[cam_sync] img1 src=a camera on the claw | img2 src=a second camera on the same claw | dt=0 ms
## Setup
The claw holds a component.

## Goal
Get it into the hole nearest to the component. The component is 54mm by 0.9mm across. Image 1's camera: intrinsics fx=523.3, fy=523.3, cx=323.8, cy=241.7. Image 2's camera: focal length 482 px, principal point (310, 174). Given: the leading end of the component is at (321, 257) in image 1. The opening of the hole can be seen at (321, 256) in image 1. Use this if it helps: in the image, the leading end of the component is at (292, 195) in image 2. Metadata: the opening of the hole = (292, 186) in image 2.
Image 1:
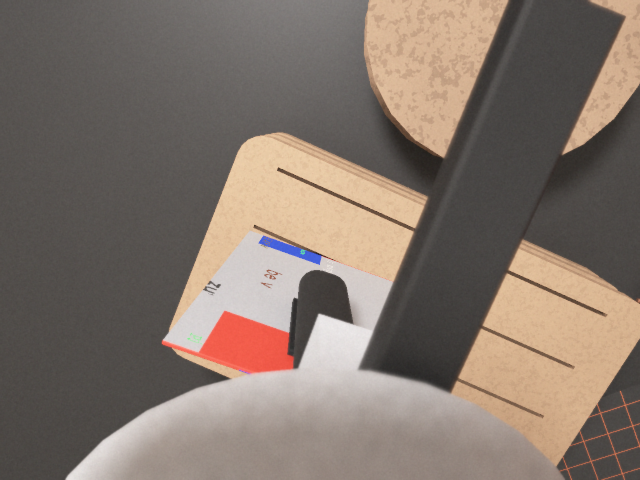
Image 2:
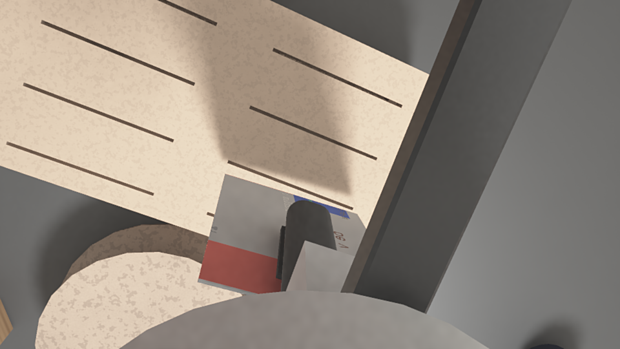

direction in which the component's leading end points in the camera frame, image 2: [-0.11, -0.25, 0.96]
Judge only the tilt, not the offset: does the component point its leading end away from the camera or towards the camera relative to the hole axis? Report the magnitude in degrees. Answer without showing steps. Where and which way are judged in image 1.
2 deg towards
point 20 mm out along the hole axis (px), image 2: (296, 203)
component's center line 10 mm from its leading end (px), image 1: (319, 265)
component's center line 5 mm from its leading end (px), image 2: (293, 199)
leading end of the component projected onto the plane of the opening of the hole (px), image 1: (323, 252)
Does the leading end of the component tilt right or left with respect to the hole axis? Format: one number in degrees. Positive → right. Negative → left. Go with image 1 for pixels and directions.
-1
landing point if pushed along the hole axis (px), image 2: (291, 189)
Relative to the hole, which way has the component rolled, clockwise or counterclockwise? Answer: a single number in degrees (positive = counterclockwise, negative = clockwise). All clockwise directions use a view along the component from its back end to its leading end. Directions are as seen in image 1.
+4
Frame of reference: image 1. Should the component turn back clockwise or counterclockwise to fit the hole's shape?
clockwise
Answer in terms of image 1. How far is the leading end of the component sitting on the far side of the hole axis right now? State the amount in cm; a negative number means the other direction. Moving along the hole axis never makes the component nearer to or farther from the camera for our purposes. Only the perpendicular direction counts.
-0.2
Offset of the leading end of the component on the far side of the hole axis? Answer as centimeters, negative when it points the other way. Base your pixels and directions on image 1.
-0.2
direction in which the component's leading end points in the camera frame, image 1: [0.06, -0.27, 0.96]
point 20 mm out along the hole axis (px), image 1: (316, 271)
